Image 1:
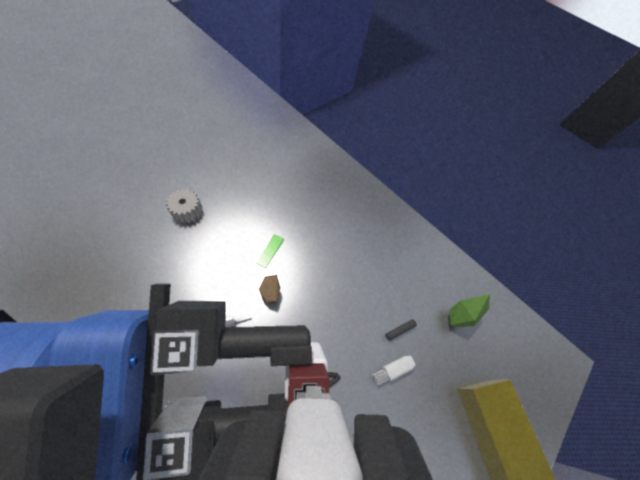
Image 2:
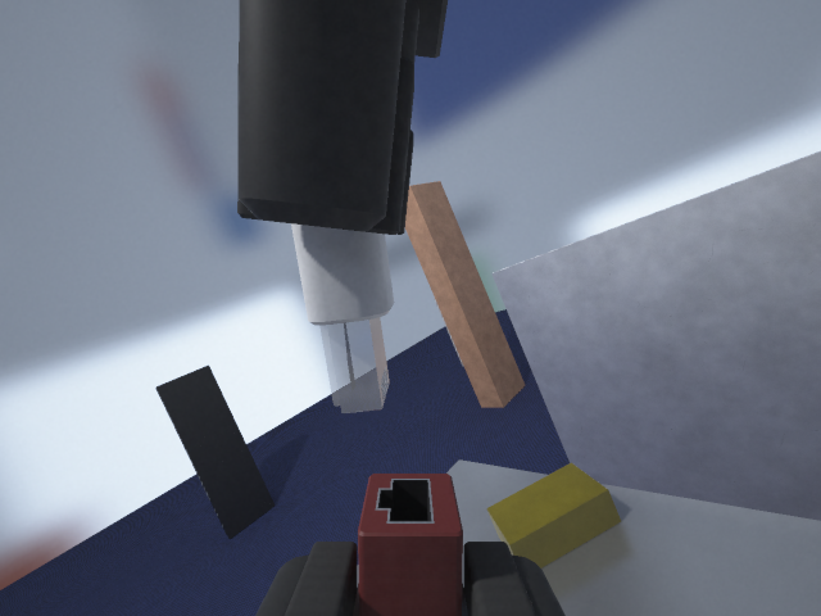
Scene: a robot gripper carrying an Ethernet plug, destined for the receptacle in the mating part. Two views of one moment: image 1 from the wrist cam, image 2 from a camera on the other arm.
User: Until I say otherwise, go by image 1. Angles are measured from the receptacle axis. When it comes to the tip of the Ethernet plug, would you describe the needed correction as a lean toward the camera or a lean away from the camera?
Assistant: Toward

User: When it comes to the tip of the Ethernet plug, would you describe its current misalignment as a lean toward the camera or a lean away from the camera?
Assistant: Away

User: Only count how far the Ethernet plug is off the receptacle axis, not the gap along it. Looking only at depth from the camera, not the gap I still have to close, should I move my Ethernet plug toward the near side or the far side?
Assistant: Toward the far side.

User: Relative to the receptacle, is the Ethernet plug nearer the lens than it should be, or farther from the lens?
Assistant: Nearer

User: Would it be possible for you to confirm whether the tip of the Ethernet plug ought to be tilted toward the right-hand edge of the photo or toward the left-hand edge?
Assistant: It ought to be tilted toward the left-hand edge.

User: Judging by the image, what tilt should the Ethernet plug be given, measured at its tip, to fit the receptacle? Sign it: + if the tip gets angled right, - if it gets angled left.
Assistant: -2°

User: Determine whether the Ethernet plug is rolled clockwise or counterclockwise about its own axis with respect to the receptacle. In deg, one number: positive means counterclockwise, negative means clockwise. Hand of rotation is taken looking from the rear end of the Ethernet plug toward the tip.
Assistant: -2
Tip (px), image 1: [312, 402]
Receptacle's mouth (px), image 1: [309, 398]
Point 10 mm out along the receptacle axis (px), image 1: [311, 411]
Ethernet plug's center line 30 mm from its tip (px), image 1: [316, 449]
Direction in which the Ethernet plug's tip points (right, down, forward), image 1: [-0.05, 0.21, 0.98]
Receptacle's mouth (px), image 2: [410, 498]
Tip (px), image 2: [367, 397]
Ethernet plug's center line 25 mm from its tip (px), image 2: [345, 255]
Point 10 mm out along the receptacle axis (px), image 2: [410, 445]
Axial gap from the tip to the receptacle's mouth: 19.0 mm
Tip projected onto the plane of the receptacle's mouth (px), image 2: [369, 500]
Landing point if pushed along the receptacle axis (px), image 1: [308, 379]
